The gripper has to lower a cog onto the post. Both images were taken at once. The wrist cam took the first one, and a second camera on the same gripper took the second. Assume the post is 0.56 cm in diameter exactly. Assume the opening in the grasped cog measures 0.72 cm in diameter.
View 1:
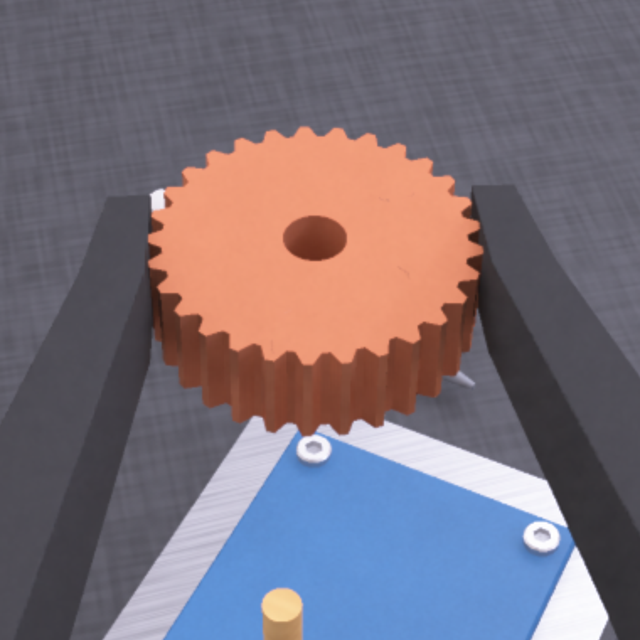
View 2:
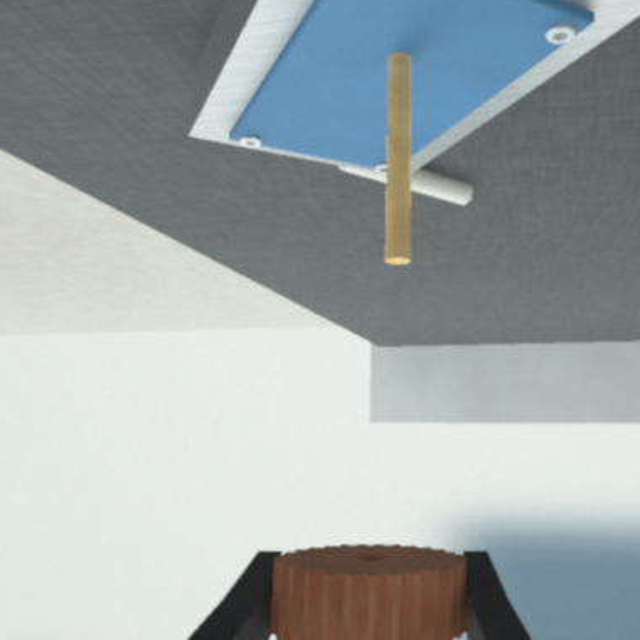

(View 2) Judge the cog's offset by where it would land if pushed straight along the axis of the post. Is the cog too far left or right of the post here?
left
